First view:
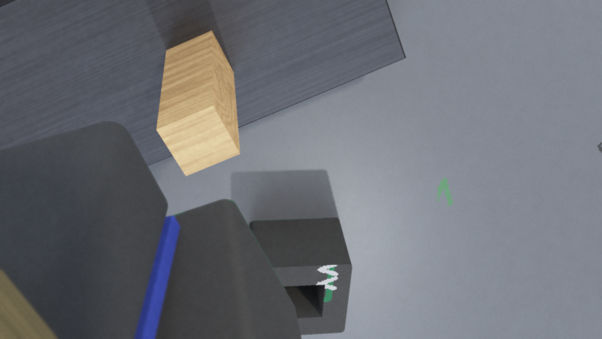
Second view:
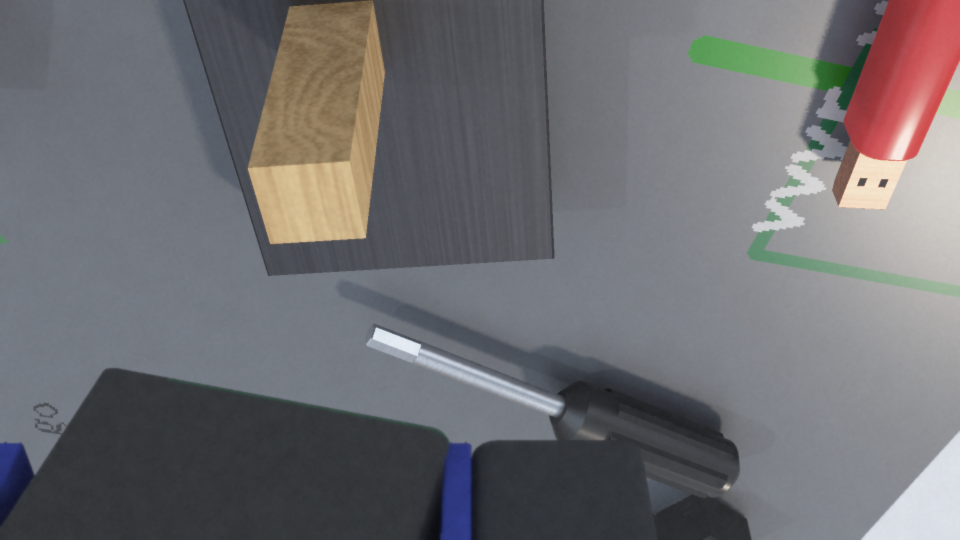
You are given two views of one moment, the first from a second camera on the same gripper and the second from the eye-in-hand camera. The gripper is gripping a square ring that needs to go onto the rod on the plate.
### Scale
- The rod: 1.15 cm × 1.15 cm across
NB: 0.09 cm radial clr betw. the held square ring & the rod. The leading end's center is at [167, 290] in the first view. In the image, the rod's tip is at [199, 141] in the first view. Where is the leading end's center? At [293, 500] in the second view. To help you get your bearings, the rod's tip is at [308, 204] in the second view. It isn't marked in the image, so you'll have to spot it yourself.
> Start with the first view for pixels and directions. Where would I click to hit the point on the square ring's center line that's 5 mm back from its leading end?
[169, 324]

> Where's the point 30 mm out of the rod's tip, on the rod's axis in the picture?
[197, 247]

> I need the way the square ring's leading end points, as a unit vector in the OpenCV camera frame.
[-0.18, -0.72, 0.67]

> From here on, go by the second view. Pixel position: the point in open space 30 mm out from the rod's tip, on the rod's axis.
[271, 409]

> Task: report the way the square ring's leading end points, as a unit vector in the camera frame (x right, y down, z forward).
[0.23, -0.67, 0.70]

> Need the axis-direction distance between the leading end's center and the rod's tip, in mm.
41.7

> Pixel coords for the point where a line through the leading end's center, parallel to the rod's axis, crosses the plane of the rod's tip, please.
[340, 187]

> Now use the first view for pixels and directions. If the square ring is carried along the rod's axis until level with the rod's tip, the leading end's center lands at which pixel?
[178, 129]

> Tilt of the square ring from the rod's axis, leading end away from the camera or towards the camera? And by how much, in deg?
12 deg towards

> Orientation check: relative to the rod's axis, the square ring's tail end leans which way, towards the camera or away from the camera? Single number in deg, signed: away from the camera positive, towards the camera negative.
12

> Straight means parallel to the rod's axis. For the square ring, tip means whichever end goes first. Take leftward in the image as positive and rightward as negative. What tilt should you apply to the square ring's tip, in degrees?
-6°

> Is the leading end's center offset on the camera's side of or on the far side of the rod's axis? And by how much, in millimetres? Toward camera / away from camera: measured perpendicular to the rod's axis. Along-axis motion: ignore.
2.5 mm to the camera's side

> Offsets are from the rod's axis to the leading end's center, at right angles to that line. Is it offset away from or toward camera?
Toward

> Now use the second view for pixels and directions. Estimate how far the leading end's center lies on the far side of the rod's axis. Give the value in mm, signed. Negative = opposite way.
-3.3

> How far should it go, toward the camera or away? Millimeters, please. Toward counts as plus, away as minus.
-3.3 mm
